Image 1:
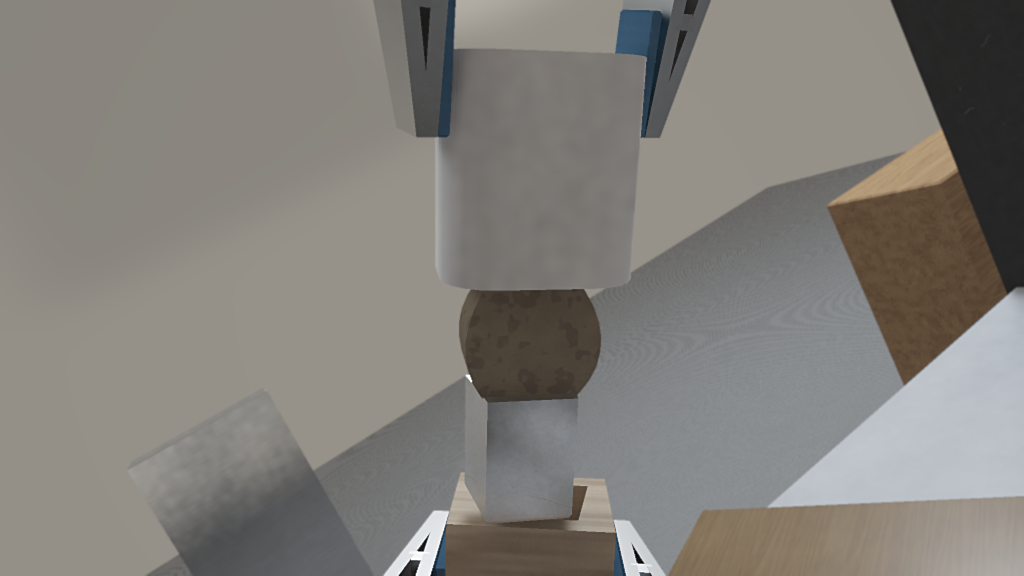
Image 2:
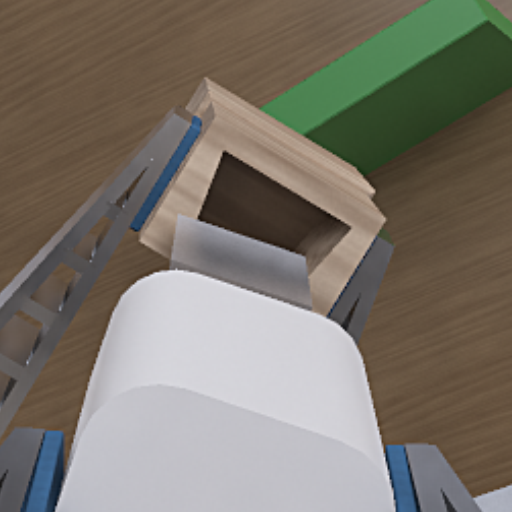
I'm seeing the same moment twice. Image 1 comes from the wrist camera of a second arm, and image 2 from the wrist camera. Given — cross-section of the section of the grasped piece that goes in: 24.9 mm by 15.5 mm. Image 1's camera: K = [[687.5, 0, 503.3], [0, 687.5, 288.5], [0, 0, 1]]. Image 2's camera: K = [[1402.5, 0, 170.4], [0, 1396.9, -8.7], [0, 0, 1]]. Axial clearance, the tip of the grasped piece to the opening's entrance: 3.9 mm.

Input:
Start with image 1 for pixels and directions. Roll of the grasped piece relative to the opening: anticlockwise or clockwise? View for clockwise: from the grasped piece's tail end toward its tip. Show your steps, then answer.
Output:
Across its tip, its midline runs from (472, 505) to (570, 498)
Matched to the opening, that would run from (472, 499) to (572, 505)
So it's rolled about 13° anticlockwise
Answer: anticlockwise
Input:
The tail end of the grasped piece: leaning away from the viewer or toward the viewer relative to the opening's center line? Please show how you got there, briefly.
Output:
If it were straight, the grasped piece would be seen about 64° from end-on
It's seen about 58° from end-on
Its tail end leans 64 - 58 = 6° toward the viewer, so its tip points away from the viewer
Answer: toward
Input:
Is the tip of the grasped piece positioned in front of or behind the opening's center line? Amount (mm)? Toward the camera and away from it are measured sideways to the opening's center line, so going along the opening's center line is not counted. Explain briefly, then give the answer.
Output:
Tip at (522, 502), opening at (531, 499)
Gap along the axis ≈ 3.9 mm
Pushed straight in, it lands at (521, 518)
Its miss has a component of 18.6 px toward the viewer
Scale that way ≈ 1.98 px/mm
Offset = 18.6 / 1.98 = 9.4 mm
Answer: in front, 9.4 mm
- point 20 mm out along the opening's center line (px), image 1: (534, 421)
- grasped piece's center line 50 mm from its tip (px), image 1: (529, 292)
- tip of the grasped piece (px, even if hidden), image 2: (228, 271)
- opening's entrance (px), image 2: (262, 230)
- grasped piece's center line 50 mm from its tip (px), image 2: (225, 375)
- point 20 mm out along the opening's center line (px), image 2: (270, 252)
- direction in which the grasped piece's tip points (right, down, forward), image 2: [0.05, -0.12, 0.99]
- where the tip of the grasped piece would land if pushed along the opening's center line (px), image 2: (227, 266)
